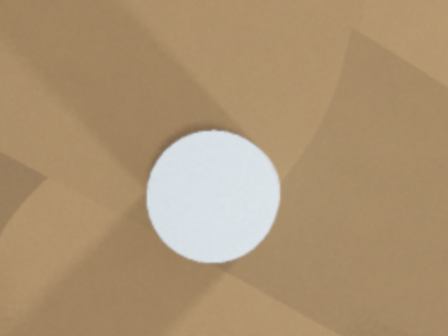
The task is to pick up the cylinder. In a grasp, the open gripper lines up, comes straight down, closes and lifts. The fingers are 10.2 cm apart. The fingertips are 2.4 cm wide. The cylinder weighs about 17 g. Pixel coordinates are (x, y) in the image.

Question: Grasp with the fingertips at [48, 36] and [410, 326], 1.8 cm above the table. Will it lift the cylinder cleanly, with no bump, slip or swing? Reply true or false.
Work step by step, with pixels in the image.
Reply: Way in: clear.
The fingers overlap it by 1.7 cm from their tips.
Width at the pads: 2.6 cm
Once gripped, the pads press on it head-on.
Weight: about 17 g
Center of mass: [219, 194], 0.4 cm horizontally from the middle of where it's gripped
The pads can hold that.
Answer: true
